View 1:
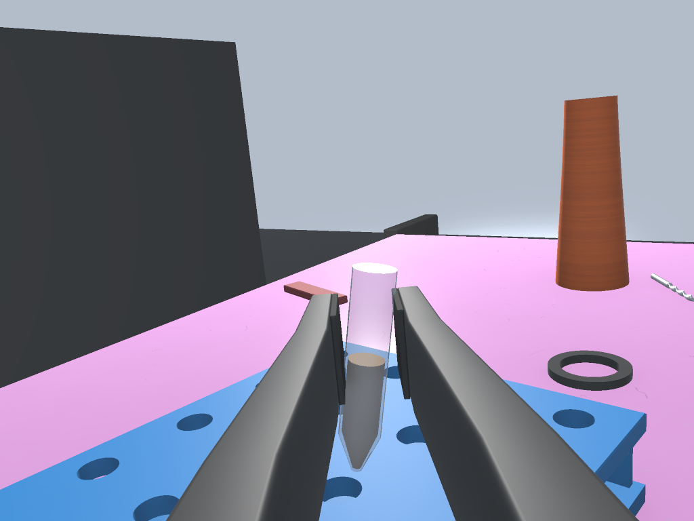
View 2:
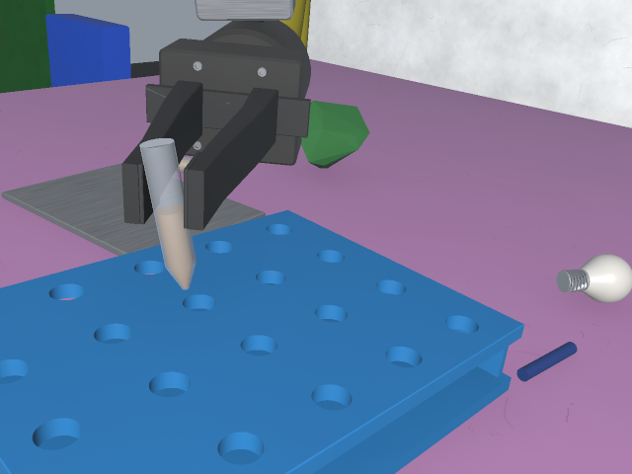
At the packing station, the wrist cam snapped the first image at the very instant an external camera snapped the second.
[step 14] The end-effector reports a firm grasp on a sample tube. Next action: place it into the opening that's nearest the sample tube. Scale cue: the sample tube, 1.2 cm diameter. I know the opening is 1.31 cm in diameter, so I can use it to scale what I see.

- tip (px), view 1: (356, 469)
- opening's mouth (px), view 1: (339, 489)
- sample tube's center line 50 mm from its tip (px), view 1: (372, 298)
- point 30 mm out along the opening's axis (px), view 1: (328, 392)
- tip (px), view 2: (185, 288)
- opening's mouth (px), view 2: (199, 302)
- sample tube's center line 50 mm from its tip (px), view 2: (161, 165)
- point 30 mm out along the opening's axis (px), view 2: (200, 233)
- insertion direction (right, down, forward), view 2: [-0.08, 0.91, 0.41]
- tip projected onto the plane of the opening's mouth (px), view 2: (185, 301)
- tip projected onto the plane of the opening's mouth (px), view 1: (358, 488)
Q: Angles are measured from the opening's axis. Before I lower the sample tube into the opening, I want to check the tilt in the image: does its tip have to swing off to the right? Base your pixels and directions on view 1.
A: Yes
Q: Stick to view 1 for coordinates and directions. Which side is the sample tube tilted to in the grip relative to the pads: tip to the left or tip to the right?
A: left
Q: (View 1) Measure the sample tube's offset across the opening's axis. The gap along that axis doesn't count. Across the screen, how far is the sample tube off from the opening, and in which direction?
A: 5.4 mm to the right
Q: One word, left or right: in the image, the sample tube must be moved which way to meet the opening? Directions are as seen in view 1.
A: left
